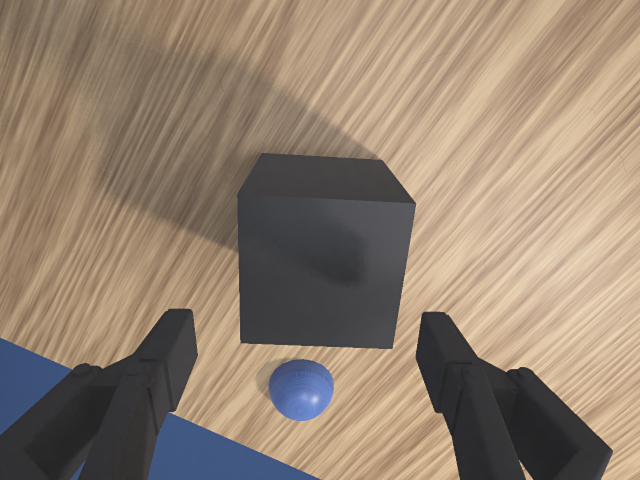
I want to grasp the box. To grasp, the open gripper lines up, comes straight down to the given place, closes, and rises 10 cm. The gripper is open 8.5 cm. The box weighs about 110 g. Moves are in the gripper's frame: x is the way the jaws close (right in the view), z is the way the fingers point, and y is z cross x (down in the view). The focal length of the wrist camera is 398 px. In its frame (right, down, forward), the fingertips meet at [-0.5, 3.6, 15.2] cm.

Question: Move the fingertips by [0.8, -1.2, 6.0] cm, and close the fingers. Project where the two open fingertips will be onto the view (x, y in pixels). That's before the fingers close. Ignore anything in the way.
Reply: [241, 241] and [408, 244]

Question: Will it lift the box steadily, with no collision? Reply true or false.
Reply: true

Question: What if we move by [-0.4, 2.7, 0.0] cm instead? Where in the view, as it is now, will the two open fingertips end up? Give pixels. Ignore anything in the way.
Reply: [192, 388] and [400, 389]

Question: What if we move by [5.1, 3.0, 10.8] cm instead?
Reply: [321, 272] and [448, 274]
